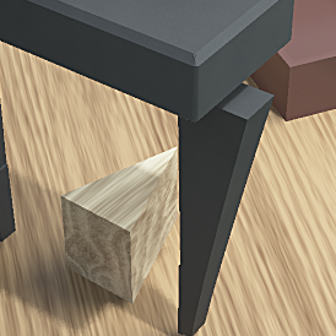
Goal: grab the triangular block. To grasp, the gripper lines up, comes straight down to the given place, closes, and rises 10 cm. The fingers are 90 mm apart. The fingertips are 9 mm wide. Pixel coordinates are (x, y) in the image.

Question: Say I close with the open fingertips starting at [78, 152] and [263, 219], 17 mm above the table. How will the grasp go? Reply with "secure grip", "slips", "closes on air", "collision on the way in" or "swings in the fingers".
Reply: secure grip
